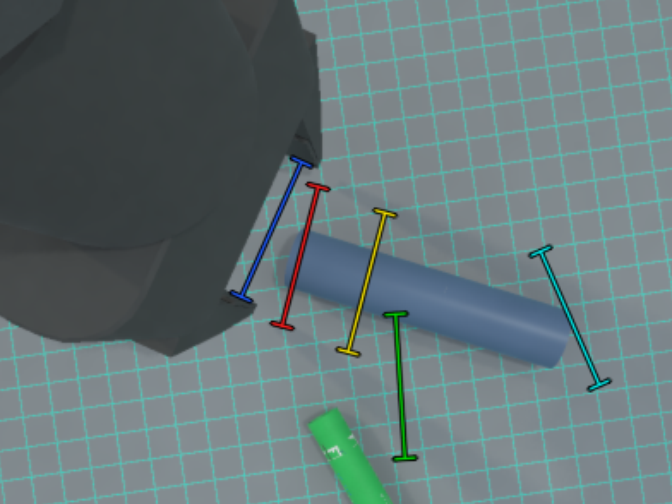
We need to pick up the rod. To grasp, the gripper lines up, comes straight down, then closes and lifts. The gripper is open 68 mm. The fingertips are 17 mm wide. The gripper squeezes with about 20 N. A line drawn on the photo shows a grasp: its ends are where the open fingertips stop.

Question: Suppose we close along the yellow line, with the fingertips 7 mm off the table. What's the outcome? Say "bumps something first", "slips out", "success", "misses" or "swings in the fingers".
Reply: success
